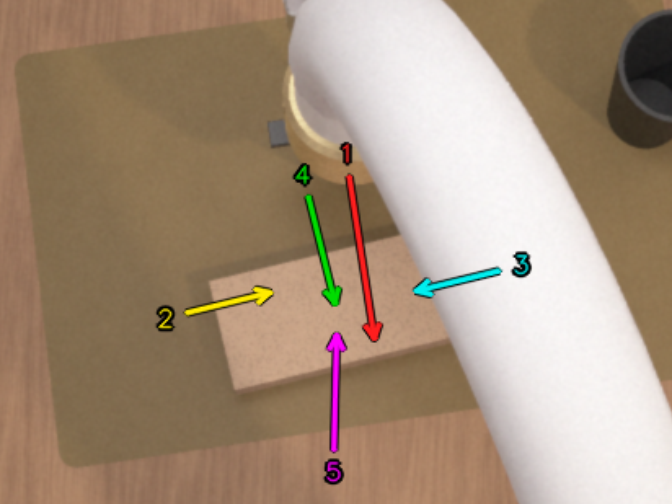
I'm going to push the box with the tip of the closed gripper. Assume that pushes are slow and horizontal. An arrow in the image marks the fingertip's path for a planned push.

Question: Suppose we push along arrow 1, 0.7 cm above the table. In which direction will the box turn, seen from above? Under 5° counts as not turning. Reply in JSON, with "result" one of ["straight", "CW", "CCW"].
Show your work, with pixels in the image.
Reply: The push goes from (349, 176) to (374, 338).
In the image, it goes mostly down.
The center of mass is at (334, 311).
The push's line passes right of the center of mass.
Pushing down, right of the center of mass, turns it clockwise.
Answer: {"result": "CW"}
